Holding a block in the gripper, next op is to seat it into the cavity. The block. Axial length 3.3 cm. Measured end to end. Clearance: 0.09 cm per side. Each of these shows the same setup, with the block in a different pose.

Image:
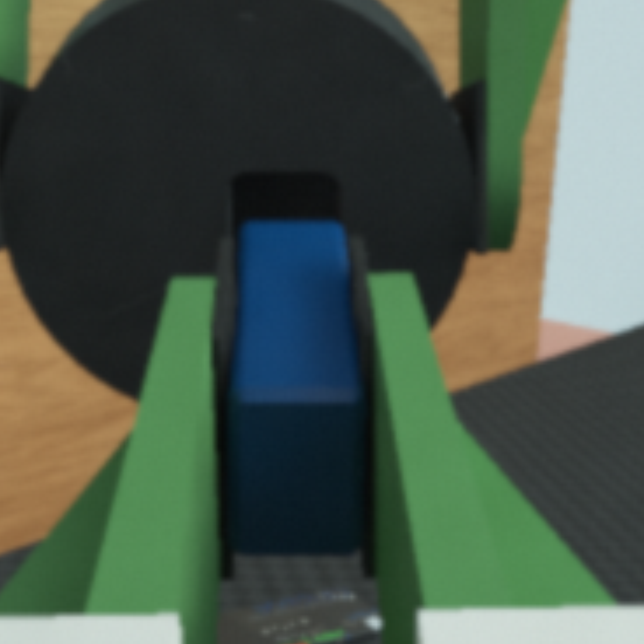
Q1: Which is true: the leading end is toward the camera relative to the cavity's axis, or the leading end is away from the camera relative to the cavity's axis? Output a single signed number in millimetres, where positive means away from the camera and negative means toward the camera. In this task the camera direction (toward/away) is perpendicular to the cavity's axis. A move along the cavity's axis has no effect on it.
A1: 0
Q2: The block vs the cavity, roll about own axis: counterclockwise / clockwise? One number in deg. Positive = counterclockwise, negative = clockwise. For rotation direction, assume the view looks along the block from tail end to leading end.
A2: 0
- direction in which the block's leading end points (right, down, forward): [0.00, -0.29, 0.96]

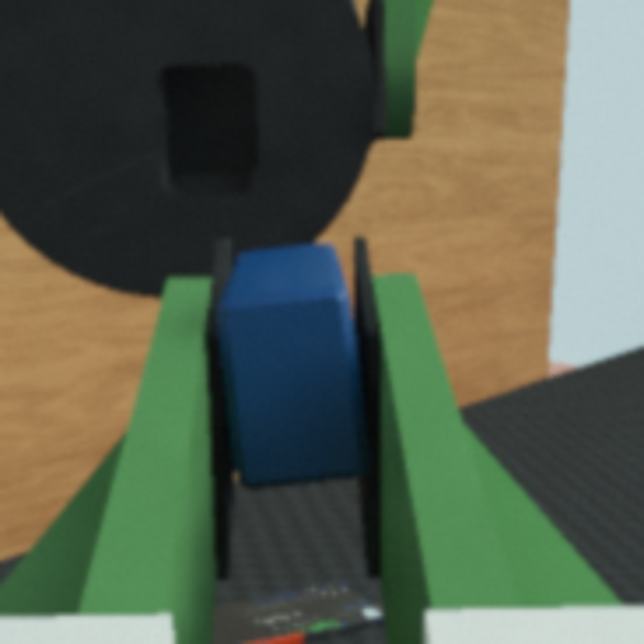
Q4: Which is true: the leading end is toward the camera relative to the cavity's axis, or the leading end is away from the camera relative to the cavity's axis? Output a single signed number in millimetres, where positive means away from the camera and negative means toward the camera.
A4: 9
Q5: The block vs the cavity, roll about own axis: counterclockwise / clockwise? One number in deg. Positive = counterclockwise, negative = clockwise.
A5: 6
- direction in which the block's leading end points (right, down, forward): [0.01, 0.01, 1.00]

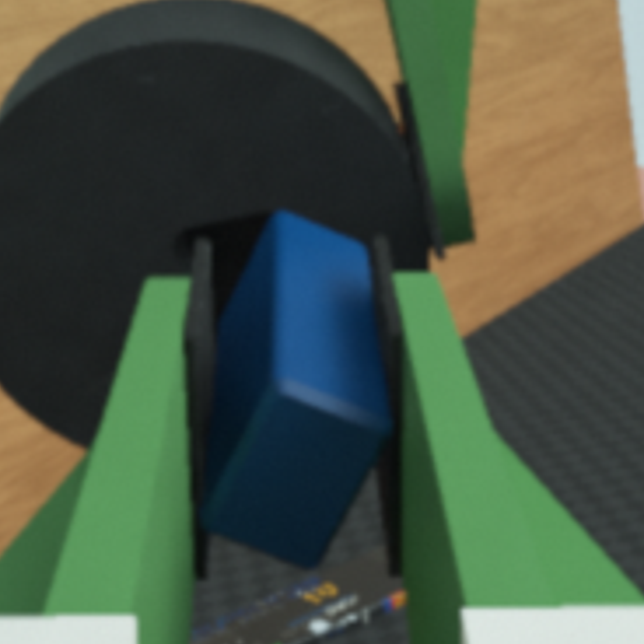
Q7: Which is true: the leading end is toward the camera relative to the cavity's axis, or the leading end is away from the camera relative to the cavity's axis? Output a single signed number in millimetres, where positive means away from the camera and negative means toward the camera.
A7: -4
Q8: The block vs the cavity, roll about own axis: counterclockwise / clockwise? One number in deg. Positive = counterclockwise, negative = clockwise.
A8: -37
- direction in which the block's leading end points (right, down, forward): [0.00, -0.30, 0.95]

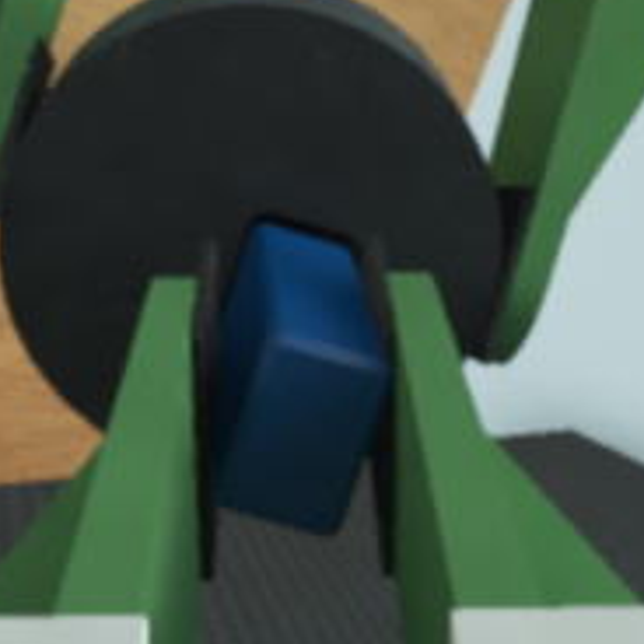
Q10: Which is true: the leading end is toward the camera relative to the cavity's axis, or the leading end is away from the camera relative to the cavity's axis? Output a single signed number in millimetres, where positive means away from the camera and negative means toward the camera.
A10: 0
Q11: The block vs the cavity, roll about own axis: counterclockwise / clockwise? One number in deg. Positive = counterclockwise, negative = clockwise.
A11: -1
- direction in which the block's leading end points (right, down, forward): [-0.05, -0.15, 0.99]
